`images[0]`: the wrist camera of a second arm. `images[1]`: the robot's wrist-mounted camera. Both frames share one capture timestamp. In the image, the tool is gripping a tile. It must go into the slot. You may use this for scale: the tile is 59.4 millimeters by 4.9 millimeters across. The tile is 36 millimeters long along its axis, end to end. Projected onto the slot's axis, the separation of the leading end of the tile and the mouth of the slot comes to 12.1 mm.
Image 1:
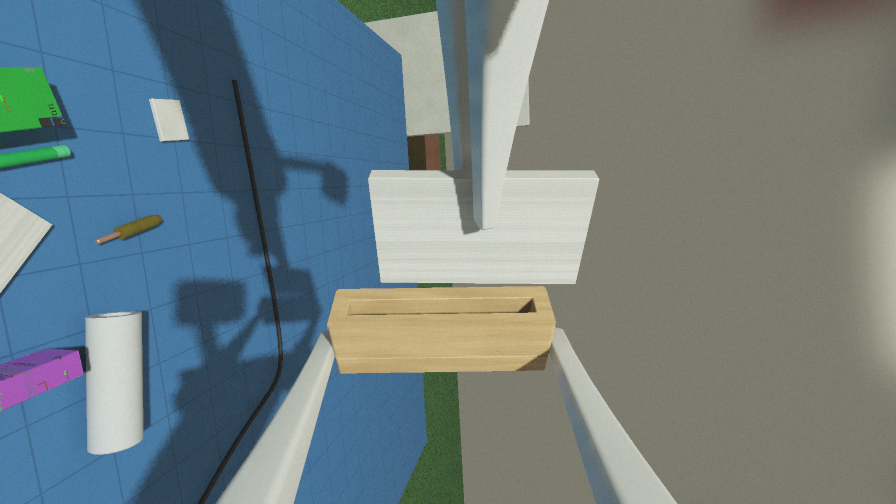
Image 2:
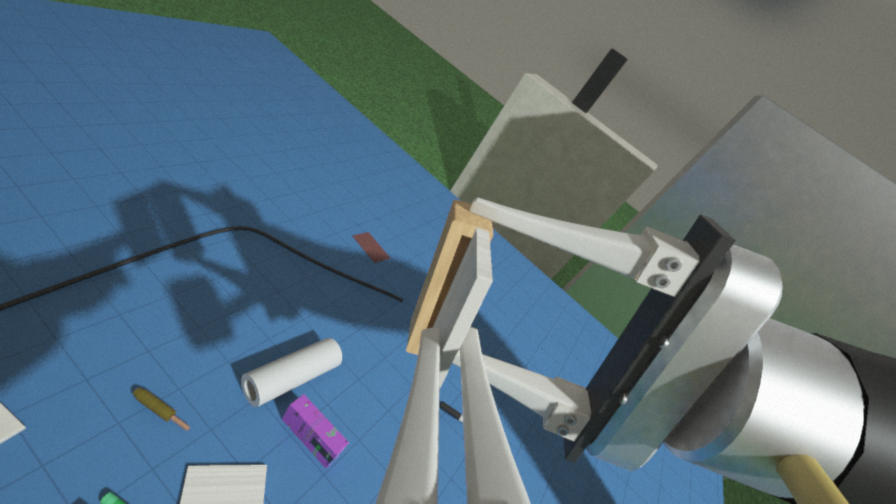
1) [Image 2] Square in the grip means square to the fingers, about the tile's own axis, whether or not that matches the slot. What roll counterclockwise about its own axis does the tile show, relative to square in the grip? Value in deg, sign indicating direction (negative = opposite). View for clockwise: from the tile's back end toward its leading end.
-21
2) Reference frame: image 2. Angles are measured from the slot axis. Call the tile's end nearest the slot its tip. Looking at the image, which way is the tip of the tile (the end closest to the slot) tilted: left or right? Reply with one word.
right
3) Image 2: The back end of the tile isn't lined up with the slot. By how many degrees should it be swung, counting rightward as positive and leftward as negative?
+2°
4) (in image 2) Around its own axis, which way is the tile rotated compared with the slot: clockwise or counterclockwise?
clockwise
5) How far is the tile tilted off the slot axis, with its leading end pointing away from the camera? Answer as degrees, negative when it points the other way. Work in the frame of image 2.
1
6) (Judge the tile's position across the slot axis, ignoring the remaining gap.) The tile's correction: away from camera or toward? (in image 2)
Away from the camera.
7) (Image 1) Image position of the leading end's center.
(477, 278)
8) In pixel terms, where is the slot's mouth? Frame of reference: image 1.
(441, 305)
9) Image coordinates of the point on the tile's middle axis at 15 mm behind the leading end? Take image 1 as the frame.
(479, 238)
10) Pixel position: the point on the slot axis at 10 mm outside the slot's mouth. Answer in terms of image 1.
(441, 283)
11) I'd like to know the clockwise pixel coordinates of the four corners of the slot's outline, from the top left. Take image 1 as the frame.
(349, 300), (532, 297), (536, 312), (346, 314)
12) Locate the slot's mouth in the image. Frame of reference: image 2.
(446, 296)
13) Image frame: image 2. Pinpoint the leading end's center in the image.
(454, 291)
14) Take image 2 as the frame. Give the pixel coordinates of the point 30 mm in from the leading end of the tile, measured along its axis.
(451, 339)
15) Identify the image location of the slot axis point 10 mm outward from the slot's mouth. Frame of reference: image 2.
(445, 310)
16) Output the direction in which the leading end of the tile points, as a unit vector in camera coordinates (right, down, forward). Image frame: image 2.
[0.07, -0.45, 0.89]
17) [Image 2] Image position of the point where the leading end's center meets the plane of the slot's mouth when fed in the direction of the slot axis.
(455, 276)
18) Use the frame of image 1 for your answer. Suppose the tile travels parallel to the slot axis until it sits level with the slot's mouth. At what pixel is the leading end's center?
(475, 306)
